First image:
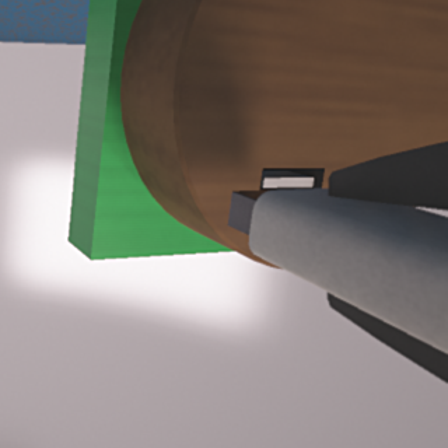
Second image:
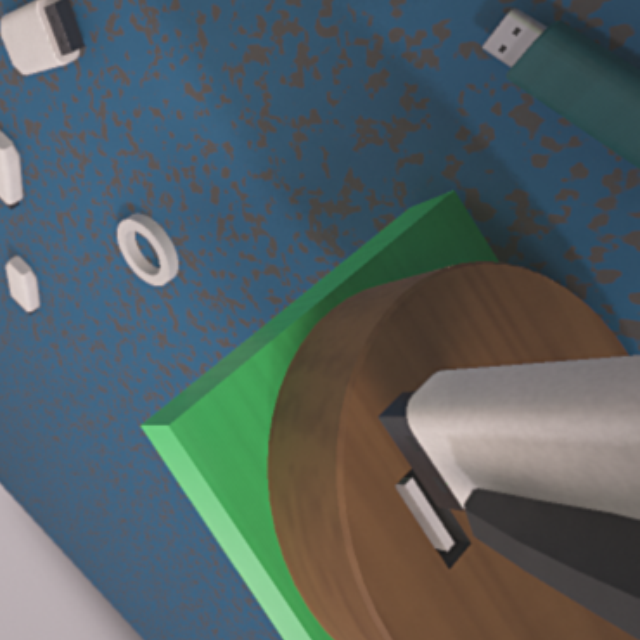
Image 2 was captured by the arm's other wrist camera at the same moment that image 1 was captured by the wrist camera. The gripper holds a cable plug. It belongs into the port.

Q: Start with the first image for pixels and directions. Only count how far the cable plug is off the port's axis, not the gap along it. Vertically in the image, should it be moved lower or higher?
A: Higher

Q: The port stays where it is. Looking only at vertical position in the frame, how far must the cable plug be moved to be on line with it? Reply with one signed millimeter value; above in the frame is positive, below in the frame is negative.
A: +5.9 mm

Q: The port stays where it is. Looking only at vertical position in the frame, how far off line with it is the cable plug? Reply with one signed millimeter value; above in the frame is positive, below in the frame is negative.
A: -5.9 mm

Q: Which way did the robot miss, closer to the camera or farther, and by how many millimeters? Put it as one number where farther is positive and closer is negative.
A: -14.4 mm
